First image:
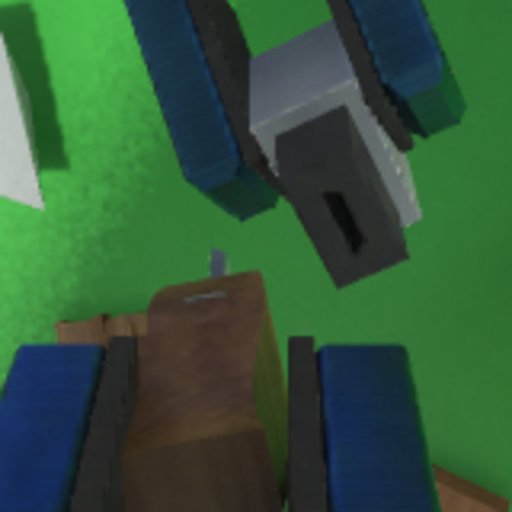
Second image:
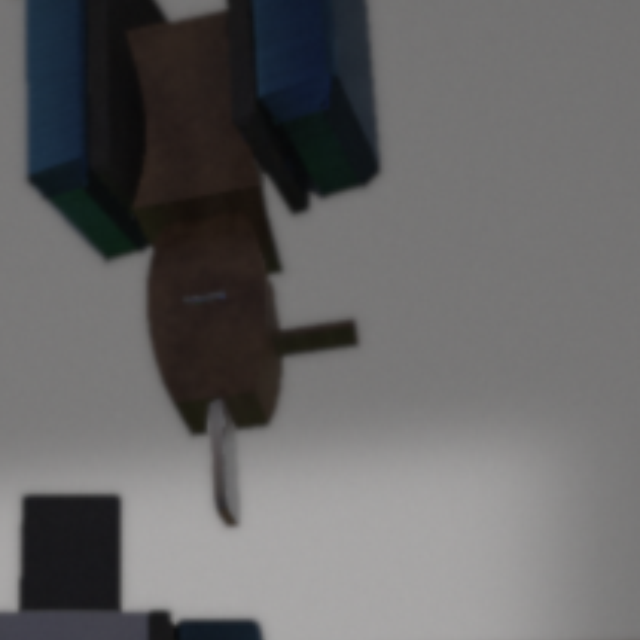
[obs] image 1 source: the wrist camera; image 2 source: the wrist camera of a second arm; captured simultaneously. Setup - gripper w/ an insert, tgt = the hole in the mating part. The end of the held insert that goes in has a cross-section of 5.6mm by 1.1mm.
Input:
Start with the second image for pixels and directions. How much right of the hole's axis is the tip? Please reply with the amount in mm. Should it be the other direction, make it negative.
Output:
10
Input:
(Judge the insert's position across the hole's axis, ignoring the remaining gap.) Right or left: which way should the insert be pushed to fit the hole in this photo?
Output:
It should be pushed to the left.
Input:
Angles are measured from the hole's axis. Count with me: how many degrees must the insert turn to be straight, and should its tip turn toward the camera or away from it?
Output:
5.4 degrees, toward the camera.
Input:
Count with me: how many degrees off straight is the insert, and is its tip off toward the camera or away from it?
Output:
5.4 degrees, away from the camera.
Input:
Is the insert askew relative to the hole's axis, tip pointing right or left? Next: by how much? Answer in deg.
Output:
Right, 1.7 degrees
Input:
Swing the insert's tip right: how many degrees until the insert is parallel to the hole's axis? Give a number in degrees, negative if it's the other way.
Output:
-1.7
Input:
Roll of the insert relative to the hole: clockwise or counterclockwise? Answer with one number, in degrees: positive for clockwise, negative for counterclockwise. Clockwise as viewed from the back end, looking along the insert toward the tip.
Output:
15.3
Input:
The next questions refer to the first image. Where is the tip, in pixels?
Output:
(226, 275)
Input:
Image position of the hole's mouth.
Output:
(345, 222)
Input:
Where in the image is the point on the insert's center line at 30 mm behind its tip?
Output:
(209, 498)
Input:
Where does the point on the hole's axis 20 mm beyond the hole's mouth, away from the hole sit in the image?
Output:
(366, 371)
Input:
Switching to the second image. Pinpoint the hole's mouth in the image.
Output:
(74, 524)
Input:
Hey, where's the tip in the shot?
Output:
(227, 518)
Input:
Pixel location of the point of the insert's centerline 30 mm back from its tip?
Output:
(205, 113)
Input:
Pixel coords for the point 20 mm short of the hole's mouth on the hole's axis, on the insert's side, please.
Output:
(78, 262)
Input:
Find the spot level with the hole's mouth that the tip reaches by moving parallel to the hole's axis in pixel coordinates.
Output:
(227, 523)
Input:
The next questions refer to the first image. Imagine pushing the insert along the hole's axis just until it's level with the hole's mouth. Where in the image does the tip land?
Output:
(226, 272)
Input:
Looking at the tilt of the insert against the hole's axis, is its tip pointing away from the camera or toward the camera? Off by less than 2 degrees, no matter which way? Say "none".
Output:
Away
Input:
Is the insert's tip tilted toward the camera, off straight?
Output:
No.
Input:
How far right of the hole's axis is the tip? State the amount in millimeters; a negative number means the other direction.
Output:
-9
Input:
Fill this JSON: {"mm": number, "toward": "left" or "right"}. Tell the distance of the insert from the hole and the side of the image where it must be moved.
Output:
{"mm": 9, "toward": "right"}
